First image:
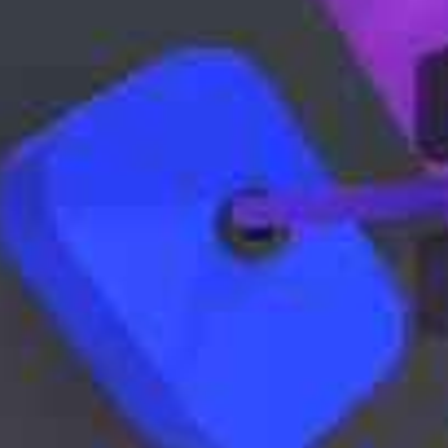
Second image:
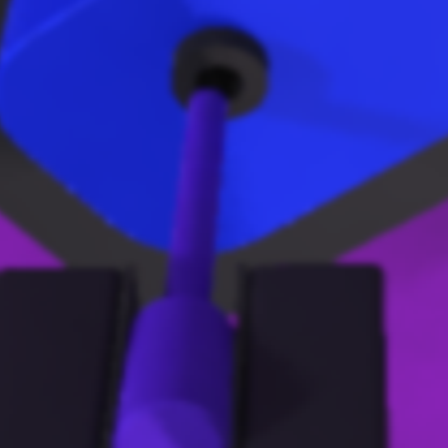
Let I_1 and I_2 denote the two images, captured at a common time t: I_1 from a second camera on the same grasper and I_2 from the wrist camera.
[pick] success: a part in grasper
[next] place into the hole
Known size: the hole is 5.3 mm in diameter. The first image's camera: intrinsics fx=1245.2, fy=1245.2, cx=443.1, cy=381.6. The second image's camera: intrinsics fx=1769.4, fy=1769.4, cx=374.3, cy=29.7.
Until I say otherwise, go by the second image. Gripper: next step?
Tilt the part's rear end 15° away from the camera, pivoting on its leading end. Move the part 1 mm right and 3 mm toward the camera. Then guide it straight in.
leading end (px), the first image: (243, 213)
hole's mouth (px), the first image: (259, 224)
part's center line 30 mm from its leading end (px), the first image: (389, 201)
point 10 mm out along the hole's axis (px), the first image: (288, 218)
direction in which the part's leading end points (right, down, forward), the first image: [-0.74, -0.04, 0.67]
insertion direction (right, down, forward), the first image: [-0.54, -0.02, 0.84]
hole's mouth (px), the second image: (219, 84)
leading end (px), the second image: (208, 107)
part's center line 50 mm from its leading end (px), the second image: (179, 372)
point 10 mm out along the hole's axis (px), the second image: (214, 146)
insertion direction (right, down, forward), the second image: [-0.02, -0.63, 0.78]
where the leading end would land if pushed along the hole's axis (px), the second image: (208, 103)
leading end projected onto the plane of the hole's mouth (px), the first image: (241, 214)
